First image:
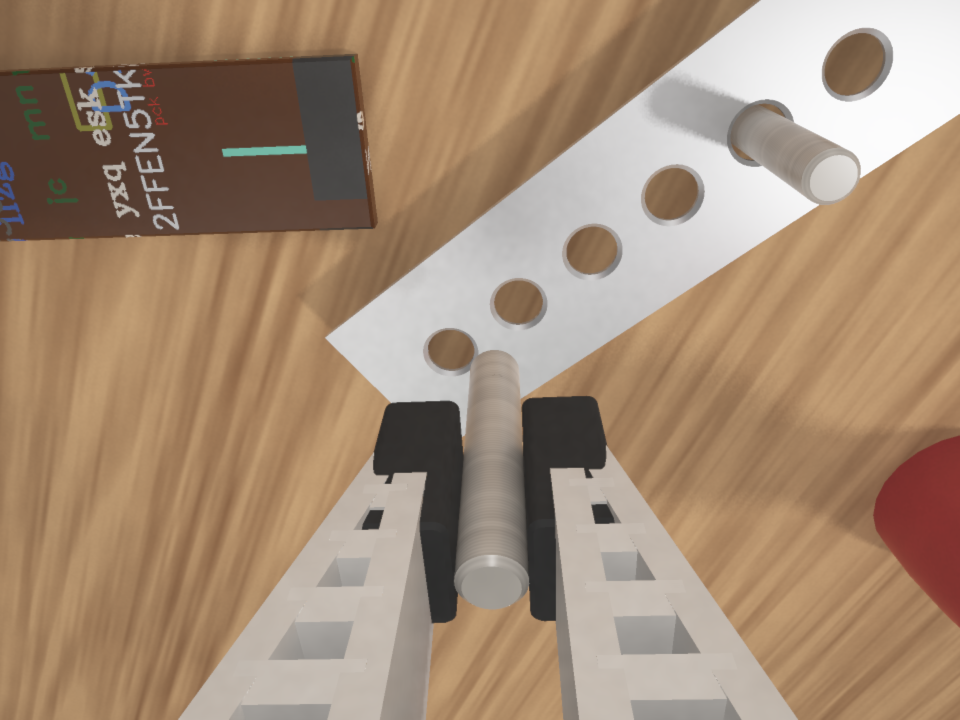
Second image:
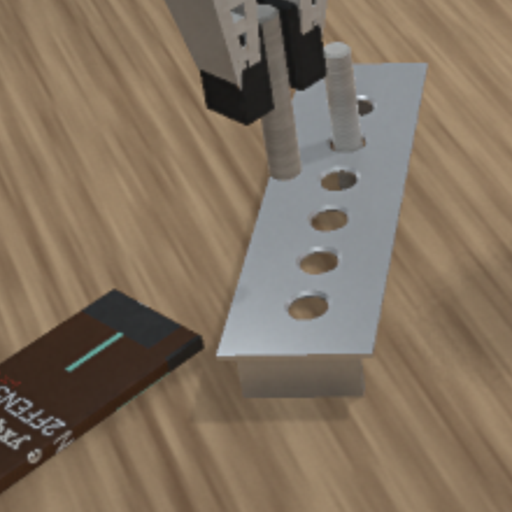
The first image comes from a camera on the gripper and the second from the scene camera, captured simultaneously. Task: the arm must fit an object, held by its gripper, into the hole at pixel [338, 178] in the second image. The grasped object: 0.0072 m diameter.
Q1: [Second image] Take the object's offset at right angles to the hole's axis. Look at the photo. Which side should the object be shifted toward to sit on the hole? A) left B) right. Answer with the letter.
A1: B

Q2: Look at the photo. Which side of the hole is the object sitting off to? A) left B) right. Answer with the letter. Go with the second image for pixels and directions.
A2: A

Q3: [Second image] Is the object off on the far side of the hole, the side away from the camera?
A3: No

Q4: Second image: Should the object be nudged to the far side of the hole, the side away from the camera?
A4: Yes

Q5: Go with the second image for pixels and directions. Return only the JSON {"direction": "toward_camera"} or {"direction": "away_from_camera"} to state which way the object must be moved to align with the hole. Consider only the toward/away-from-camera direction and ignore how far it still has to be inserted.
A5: {"direction": "away_from_camera"}
